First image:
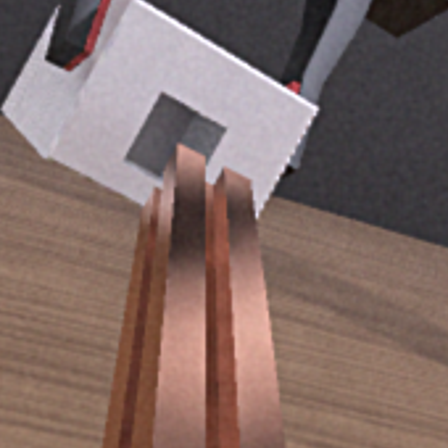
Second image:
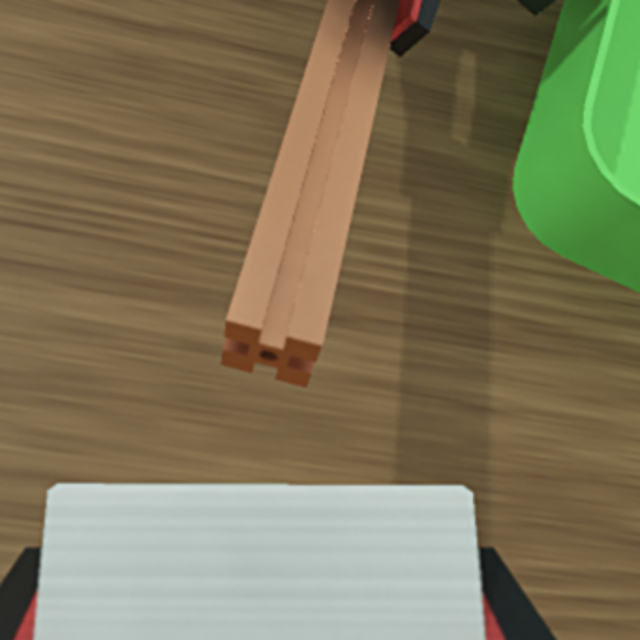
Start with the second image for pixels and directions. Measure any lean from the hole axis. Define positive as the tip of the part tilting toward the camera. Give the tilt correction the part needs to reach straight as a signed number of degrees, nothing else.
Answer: -16

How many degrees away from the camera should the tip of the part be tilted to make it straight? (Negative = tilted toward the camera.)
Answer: 16°

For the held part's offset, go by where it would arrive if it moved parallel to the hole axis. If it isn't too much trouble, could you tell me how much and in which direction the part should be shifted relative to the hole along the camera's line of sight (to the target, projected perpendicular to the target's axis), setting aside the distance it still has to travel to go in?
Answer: 6 mm toward the camera

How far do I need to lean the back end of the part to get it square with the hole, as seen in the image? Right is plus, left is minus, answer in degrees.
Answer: -13°

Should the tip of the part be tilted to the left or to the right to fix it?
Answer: The tip should be tilted to the right.

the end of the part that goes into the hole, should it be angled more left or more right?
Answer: right
